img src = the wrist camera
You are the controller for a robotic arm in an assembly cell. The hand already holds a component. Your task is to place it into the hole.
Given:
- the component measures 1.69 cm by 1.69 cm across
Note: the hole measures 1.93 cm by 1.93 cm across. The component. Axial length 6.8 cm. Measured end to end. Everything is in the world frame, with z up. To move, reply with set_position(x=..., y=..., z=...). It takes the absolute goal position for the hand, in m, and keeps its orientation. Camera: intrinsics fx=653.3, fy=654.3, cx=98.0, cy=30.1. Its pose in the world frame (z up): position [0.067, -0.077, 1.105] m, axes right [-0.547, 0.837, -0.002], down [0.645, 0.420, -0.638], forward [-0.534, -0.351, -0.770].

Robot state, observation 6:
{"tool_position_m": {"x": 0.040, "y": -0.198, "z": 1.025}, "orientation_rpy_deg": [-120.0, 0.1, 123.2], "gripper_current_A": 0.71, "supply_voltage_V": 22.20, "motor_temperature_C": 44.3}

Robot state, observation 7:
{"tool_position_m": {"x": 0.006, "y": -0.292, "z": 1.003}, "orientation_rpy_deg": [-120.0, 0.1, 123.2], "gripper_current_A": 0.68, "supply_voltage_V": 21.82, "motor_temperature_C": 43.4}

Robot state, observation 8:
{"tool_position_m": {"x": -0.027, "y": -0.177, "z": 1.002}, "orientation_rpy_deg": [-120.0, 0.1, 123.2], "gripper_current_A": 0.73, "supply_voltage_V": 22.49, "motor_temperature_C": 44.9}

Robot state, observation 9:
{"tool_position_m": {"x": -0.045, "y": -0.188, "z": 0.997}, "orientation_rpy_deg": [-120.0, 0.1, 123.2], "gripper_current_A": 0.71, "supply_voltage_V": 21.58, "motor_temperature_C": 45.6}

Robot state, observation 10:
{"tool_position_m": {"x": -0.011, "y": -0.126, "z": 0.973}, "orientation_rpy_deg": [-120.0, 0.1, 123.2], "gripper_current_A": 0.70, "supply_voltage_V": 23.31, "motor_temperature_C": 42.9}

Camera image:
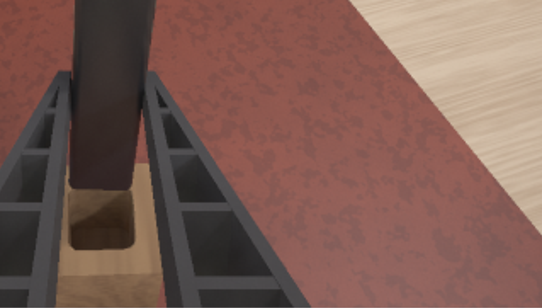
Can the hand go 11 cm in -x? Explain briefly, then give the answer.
Now at {"x": -0.011, "y": -0.126, "z": 0.973}
Move by {"x": -0.110, "y": 0.000, "z": 0.000}
x: -0.011 - 0.110 = -0.121
y: -0.126 + 0.000 = -0.126
z: 0.973 + 0.000 = 0.973
So: set_position(x=-0.121, y=-0.126, z=0.973)

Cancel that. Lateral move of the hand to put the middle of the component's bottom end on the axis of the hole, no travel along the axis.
set_position(x=-0.006, y=-0.123, z=0.973)

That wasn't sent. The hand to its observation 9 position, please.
set_position(x=-0.045, y=-0.188, z=0.997)

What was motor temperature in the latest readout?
42.9 C
